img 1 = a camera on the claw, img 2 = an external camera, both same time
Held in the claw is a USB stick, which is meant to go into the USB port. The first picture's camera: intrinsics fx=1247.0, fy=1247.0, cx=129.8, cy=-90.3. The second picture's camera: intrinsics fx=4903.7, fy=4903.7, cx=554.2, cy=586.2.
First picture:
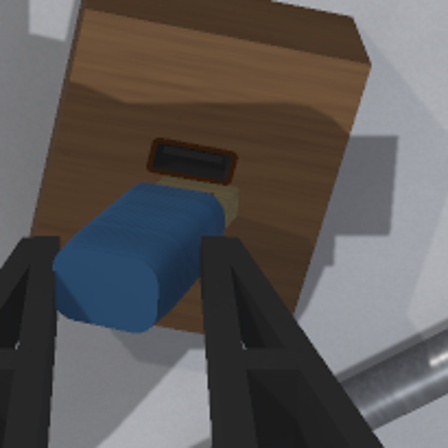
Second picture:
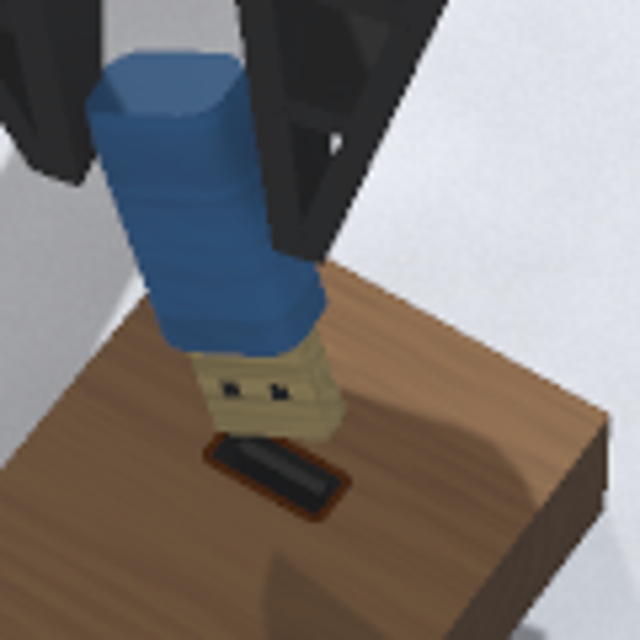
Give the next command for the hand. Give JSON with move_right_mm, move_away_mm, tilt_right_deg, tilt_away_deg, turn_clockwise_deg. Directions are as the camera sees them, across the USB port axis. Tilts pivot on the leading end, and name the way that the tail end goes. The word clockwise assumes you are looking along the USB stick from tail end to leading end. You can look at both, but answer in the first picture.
{"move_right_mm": -0.9, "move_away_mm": -0.3, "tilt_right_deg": 19, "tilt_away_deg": 17, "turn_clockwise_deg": 12}
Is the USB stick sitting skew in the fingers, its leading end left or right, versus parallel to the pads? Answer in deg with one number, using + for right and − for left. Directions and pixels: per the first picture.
20.9
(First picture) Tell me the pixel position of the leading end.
(200, 195)
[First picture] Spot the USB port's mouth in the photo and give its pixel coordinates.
(192, 161)
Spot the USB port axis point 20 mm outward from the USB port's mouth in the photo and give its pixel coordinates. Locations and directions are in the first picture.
(198, 235)
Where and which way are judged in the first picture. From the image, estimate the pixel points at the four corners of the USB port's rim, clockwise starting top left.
(157, 142), (232, 156), (225, 181), (151, 167)
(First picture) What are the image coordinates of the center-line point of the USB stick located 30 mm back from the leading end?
(130, 263)
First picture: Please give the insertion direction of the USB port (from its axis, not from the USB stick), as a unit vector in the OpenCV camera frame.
[0.00, -0.34, 0.94]
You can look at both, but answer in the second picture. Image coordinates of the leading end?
(282, 423)
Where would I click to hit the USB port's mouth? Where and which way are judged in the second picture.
(276, 468)
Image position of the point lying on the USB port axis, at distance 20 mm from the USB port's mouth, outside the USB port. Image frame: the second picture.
(270, 356)
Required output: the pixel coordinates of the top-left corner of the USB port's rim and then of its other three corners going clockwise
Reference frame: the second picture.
(237, 420), (344, 481), (316, 517), (209, 456)
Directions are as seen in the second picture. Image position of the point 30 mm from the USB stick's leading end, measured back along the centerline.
(192, 166)
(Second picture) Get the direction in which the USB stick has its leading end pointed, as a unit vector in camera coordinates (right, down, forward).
[0.24, 0.75, 0.62]
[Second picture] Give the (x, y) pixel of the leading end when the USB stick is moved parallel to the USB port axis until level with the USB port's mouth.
(284, 473)
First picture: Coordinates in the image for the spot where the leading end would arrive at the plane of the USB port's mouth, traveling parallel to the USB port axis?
(197, 163)
